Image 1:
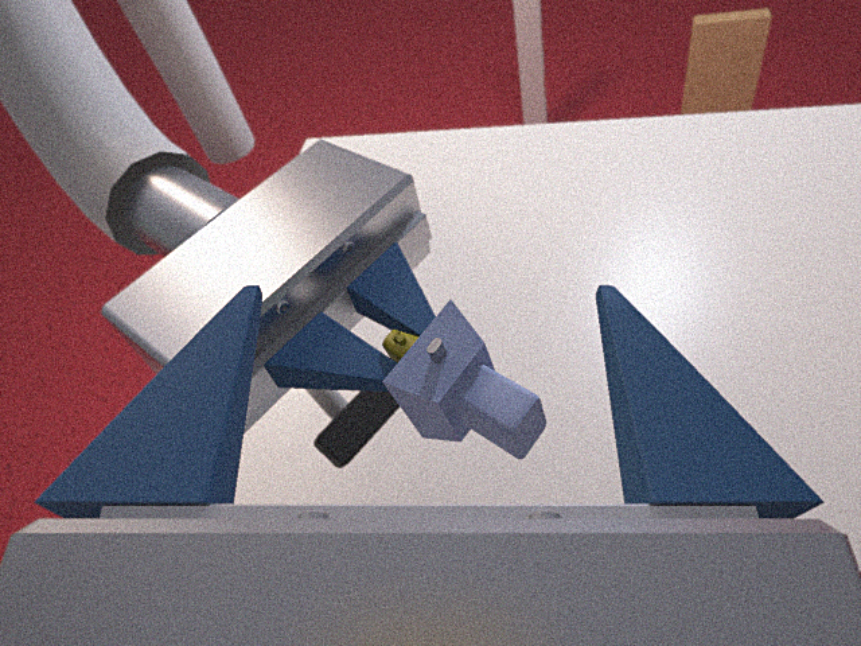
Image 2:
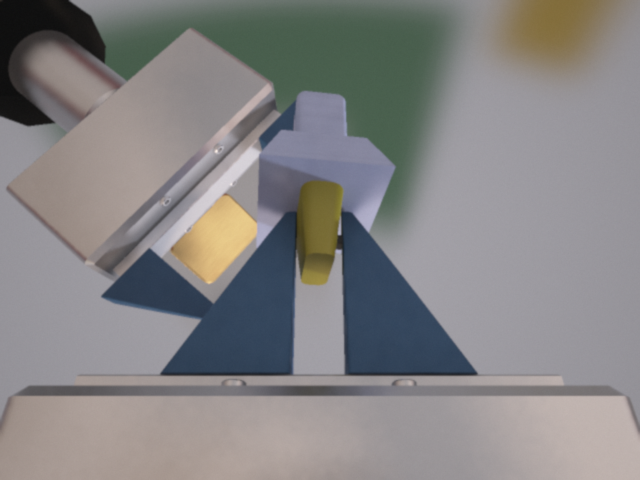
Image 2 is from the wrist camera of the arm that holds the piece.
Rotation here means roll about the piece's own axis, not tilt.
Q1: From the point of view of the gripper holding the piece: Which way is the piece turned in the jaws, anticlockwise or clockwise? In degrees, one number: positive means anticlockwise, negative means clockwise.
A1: -8
